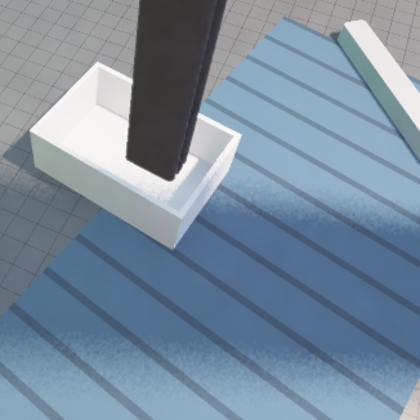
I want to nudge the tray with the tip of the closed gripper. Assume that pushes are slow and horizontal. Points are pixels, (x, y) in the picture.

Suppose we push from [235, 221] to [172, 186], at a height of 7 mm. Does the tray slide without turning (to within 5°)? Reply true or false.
true
